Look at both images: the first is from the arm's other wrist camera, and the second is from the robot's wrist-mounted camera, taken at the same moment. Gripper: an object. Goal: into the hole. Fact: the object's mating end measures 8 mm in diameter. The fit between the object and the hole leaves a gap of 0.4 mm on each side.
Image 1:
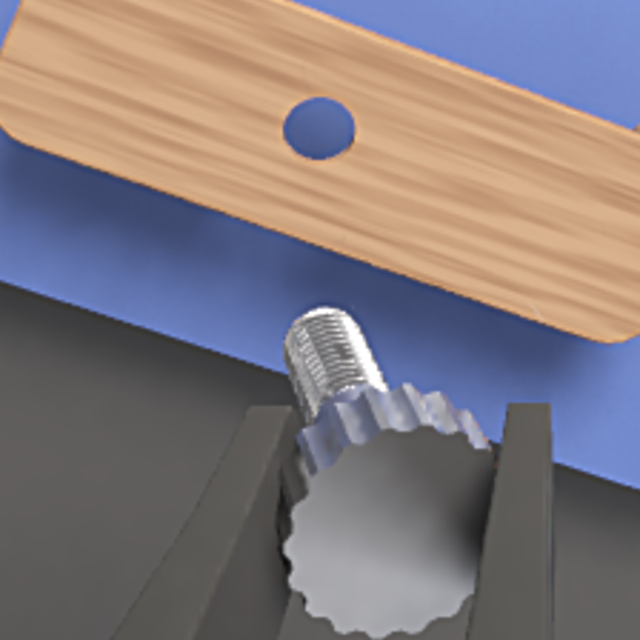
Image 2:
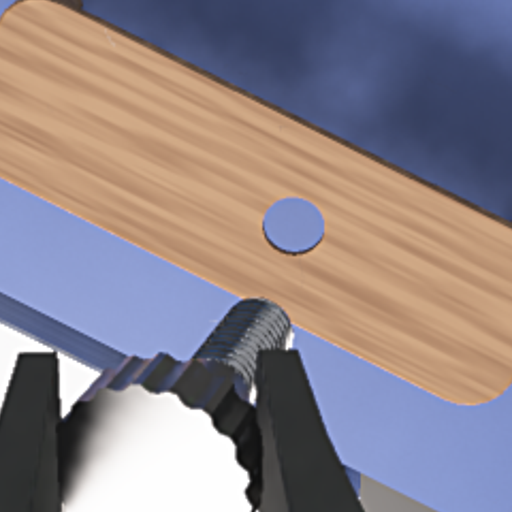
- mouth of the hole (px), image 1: (319, 131)
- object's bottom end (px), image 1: (321, 343)
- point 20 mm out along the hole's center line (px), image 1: (318, 196)
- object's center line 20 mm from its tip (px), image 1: (363, 442)
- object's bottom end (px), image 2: (259, 328)
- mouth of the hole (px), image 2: (293, 226)
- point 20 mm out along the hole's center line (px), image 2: (281, 280)
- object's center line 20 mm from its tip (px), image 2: (201, 408)
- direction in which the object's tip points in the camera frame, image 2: [0.38, -0.35, 0.86]
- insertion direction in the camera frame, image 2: [0.20, -0.36, 0.91]
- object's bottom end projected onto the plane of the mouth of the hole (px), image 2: (292, 194)
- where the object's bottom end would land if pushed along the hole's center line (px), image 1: (323, 167)
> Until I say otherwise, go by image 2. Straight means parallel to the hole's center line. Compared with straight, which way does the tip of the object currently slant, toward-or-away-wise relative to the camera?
Toward the camera
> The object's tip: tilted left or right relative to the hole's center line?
right
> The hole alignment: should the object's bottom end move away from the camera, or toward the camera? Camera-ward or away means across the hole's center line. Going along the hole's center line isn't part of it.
away
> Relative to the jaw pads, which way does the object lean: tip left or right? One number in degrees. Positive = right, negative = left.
21
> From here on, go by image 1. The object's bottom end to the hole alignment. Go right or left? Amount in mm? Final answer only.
0.6 mm left
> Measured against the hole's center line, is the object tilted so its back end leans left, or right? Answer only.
right
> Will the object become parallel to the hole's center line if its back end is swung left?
yes
